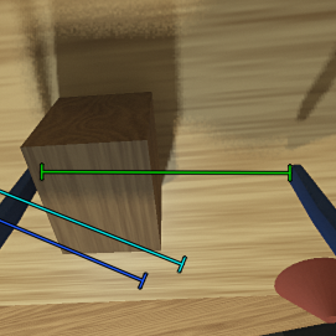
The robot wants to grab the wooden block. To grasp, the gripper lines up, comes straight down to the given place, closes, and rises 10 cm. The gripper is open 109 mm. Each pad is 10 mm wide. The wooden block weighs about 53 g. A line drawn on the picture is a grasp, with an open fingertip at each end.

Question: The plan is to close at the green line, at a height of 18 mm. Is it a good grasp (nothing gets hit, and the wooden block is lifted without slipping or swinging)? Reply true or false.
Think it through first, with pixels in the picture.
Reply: Open fingertips: (41, 171) and (290, 173)
Way in: clear.
The fingers overlap it by 19 mm from their tips.
Width at the pads: 42 mm
Once gripped, the pads press on it head-on.
Weight: about 53 g
Center of mass: (108, 171), 1 mm horizontally from the middle of where it's gripped
The pads can hold that.
Answer: true
